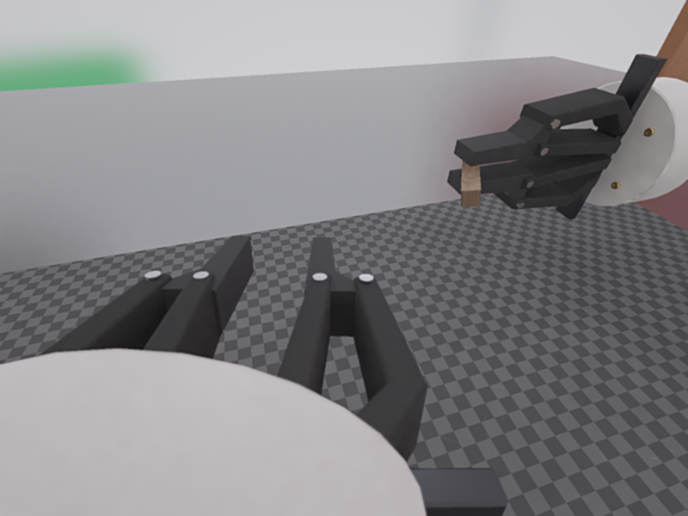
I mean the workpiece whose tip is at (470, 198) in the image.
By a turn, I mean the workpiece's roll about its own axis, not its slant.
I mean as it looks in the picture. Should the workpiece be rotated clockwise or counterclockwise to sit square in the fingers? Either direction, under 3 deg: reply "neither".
Clockwise

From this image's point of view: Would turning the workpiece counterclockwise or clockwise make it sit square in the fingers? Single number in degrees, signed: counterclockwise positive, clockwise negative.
-13
